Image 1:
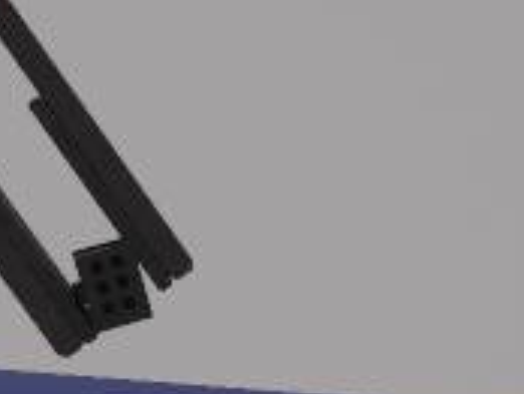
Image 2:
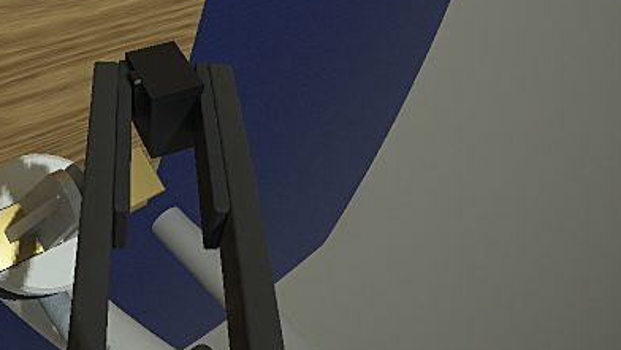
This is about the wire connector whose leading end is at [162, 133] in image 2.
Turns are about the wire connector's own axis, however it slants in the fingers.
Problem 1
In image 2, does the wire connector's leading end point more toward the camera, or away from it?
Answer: away
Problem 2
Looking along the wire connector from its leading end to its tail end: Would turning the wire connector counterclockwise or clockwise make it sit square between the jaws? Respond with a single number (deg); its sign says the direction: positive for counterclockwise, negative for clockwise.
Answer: 20
